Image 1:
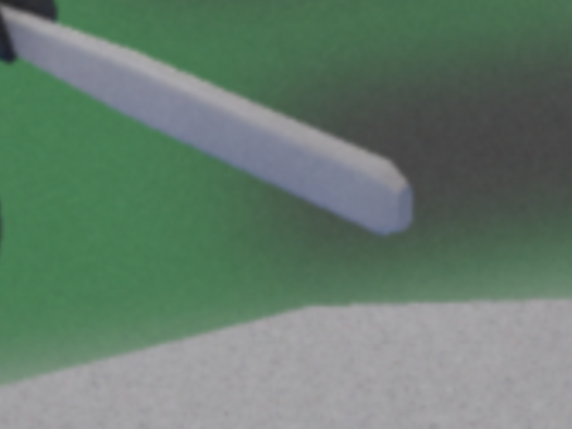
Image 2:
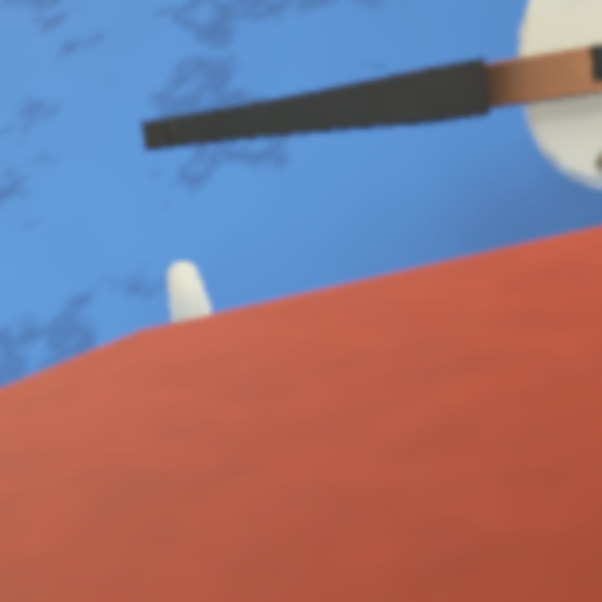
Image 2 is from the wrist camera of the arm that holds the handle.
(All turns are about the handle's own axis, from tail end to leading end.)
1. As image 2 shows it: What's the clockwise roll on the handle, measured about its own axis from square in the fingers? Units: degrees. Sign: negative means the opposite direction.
-8.4

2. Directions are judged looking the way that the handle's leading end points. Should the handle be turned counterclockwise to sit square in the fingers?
no

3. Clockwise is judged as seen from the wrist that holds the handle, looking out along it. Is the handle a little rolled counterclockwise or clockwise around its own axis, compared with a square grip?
counterclockwise

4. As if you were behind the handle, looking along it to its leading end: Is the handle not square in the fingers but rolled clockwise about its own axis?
no
